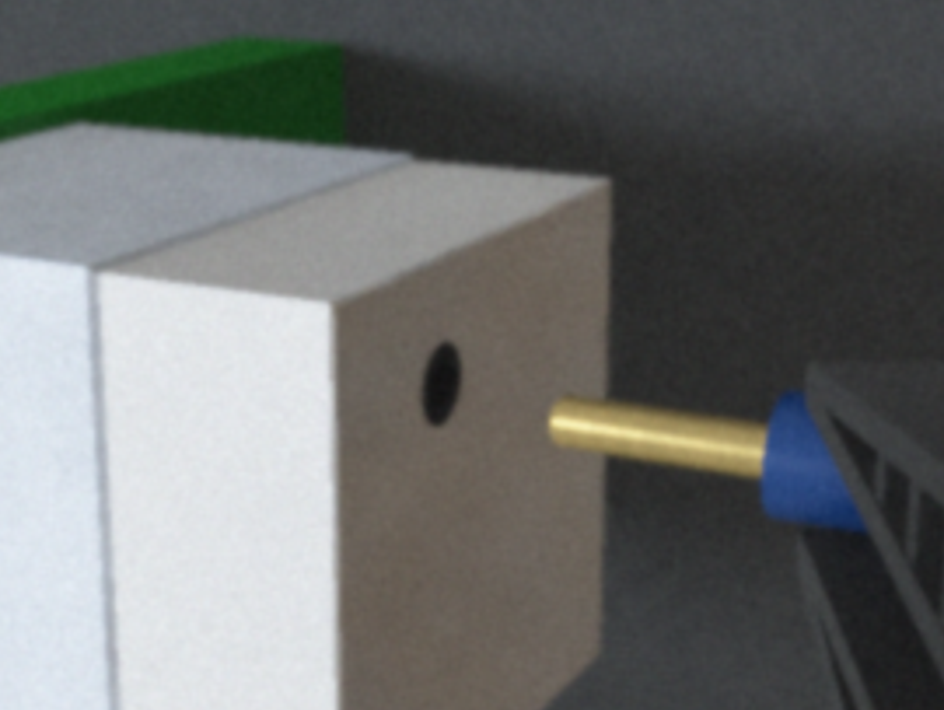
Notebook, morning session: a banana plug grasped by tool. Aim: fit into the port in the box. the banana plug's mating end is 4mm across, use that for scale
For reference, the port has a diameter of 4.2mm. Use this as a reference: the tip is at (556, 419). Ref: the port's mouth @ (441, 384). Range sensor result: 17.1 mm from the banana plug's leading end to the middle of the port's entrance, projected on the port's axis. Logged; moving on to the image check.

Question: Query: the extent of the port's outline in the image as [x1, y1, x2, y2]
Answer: [430, 360, 452, 407]
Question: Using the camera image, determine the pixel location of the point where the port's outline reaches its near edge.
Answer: (431, 382)
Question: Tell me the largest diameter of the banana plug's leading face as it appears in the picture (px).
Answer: 36 px
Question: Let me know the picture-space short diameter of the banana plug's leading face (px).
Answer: 14 px
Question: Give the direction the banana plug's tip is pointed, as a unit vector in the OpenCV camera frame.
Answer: [-0.89, -0.13, 0.44]
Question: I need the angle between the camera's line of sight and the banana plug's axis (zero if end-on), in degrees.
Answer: 67°
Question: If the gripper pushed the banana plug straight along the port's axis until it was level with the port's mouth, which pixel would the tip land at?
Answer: (361, 389)
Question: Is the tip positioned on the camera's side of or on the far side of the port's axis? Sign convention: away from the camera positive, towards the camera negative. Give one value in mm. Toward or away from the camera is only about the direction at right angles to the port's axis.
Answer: -14.3
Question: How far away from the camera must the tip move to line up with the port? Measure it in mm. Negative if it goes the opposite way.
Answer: +14.3
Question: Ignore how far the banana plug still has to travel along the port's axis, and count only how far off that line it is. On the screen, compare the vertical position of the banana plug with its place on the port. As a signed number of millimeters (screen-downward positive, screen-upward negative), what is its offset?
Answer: +1.4 mm
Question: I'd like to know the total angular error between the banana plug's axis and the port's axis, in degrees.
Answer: 0°
